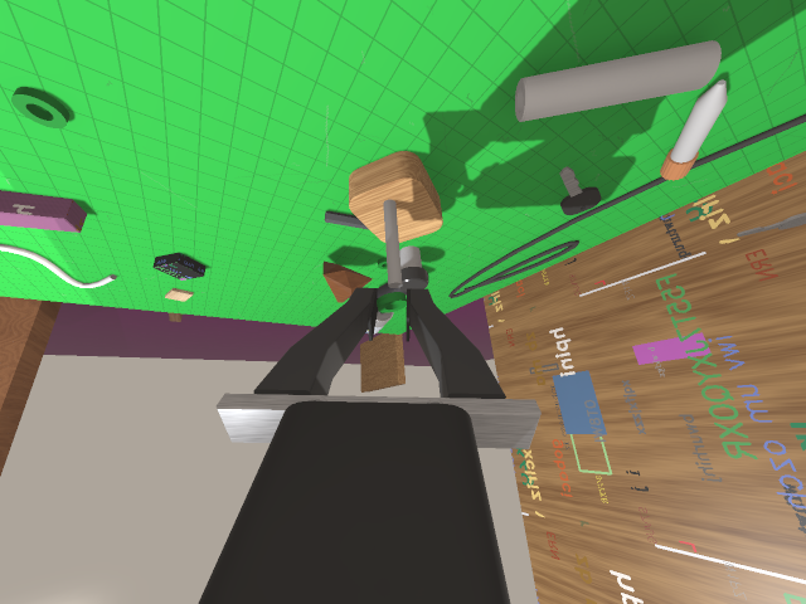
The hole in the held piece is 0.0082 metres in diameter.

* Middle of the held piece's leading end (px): [390, 298]
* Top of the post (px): [395, 285]
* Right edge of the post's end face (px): [402, 285]
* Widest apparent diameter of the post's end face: 14 px
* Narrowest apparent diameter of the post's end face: 6 px
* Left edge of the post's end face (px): [388, 286]
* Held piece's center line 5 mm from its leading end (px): [392, 306]
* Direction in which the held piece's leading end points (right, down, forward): [-0.24, -0.91, 0.35]
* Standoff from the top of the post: 7.4 mm
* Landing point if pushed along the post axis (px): [390, 286]
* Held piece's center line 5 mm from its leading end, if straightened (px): [391, 306]
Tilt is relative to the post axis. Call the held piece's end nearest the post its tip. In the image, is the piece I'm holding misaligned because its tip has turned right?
No
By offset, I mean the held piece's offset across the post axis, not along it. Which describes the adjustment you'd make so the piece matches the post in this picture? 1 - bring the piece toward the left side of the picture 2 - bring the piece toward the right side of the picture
2
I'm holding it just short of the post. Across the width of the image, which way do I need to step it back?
To the right.
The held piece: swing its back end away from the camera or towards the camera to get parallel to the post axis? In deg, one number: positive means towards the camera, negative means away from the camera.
-0.4
